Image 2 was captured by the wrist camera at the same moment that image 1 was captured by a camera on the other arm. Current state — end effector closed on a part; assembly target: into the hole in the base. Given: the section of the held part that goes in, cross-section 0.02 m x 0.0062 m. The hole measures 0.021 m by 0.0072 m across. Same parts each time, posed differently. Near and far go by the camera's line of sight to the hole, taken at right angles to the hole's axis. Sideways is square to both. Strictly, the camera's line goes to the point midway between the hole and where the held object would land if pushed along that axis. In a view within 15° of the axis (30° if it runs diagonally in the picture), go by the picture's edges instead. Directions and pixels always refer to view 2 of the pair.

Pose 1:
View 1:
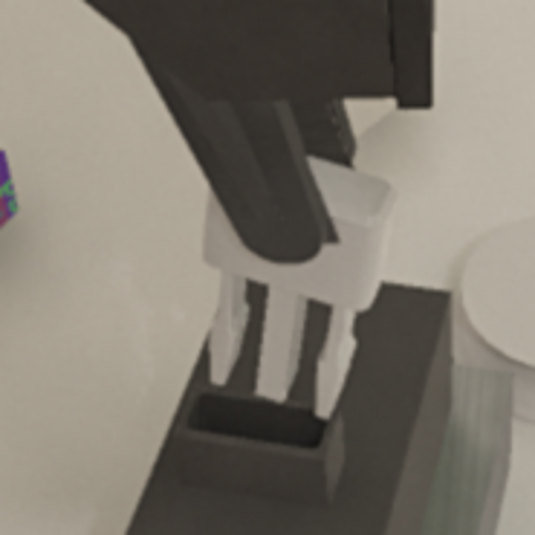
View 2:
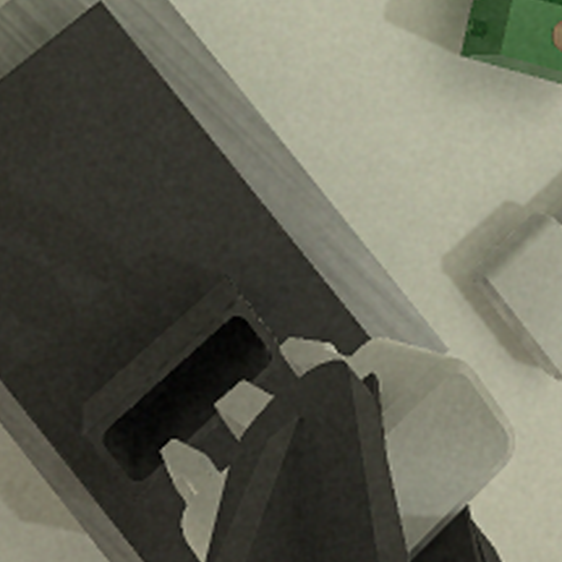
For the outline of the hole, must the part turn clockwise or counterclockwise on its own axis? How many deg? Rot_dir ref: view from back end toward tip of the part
4° counterclockwise
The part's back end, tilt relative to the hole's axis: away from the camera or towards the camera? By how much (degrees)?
4° towards
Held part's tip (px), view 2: [244, 415]
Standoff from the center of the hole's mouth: 12.3 mm

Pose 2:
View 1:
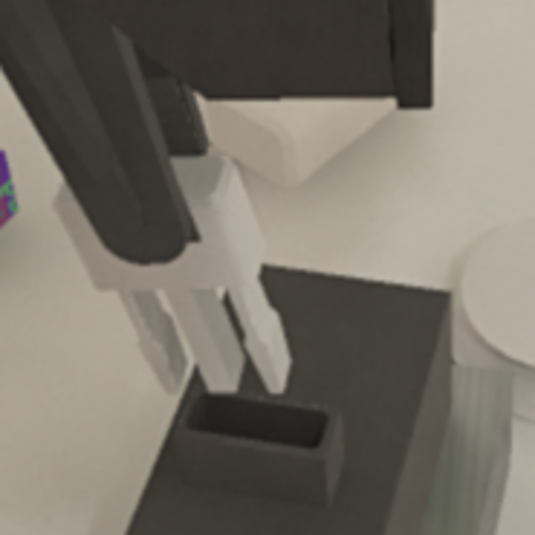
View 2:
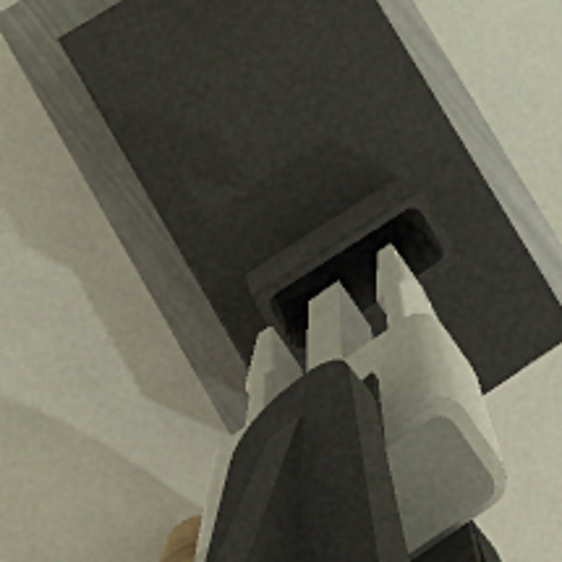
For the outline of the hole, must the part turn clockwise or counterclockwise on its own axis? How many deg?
4° clockwise
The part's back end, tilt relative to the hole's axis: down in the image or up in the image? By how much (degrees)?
8° down
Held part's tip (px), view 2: [339, 312]
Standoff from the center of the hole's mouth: 9.3 mm

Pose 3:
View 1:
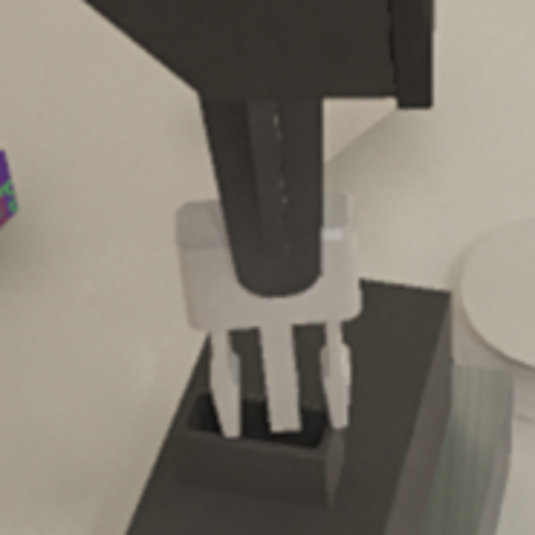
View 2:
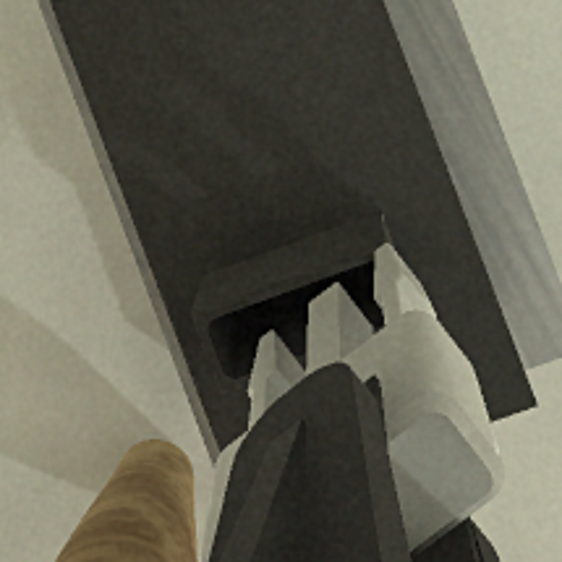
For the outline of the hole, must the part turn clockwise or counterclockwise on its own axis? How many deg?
17° clockwise
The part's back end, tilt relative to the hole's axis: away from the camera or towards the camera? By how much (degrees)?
0°
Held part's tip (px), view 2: [340, 313]
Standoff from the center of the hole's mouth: 2.2 mm

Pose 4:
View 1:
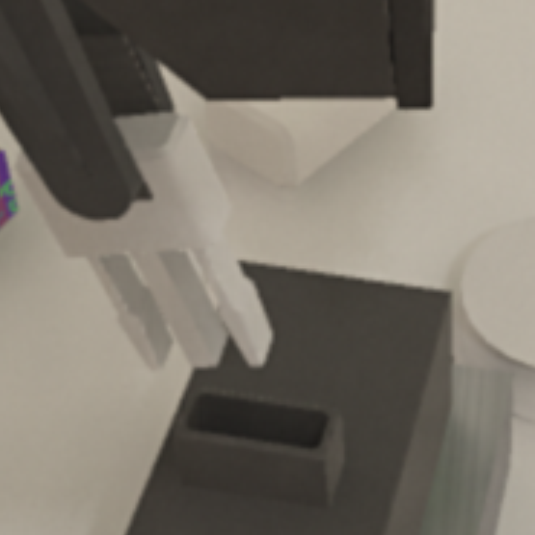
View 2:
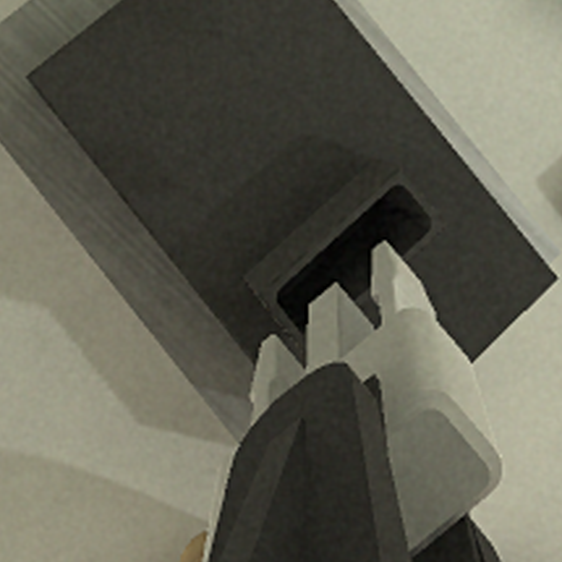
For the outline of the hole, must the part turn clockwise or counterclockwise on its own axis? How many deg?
2° clockwise
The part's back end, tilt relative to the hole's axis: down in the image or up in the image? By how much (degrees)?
10° down
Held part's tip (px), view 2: [340, 313]
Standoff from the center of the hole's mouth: 13.8 mm

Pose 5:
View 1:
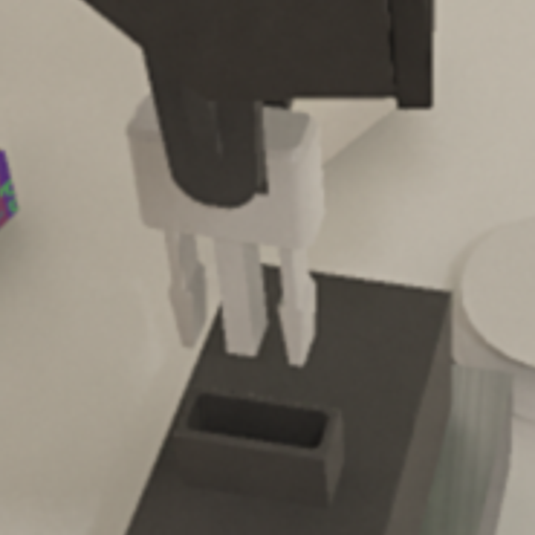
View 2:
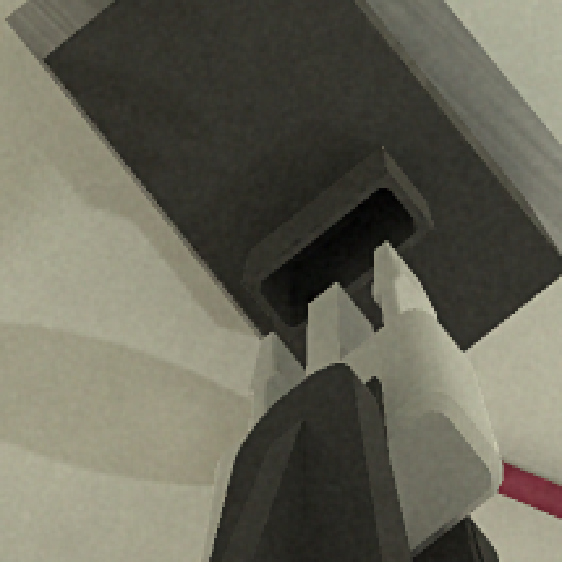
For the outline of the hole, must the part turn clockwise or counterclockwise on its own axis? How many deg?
0°
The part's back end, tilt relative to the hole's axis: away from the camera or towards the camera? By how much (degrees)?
0°
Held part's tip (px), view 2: [340, 313]
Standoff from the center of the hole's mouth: 18.6 mm

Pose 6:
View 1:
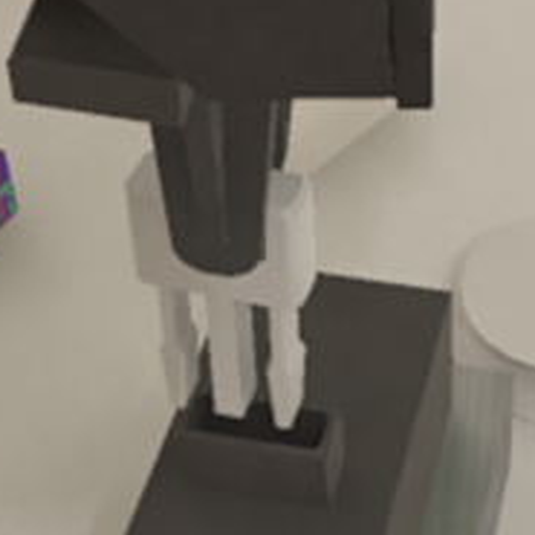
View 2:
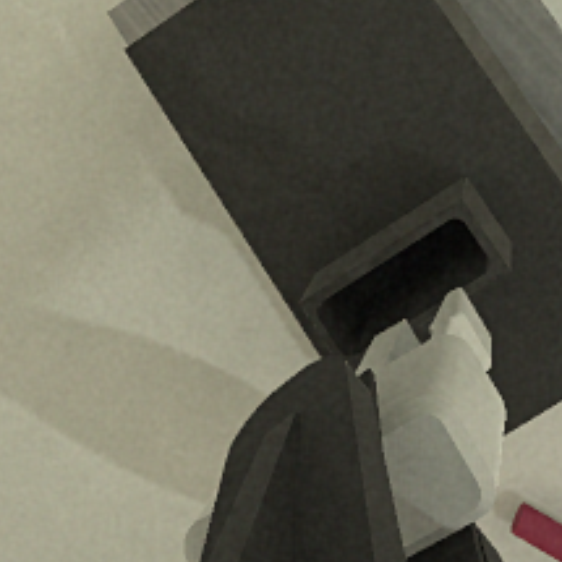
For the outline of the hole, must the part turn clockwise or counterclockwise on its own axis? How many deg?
2° counterclockwise
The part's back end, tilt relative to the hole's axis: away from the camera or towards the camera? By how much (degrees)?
3° towards
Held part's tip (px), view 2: [405, 352]
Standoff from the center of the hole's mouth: 9.3 mm
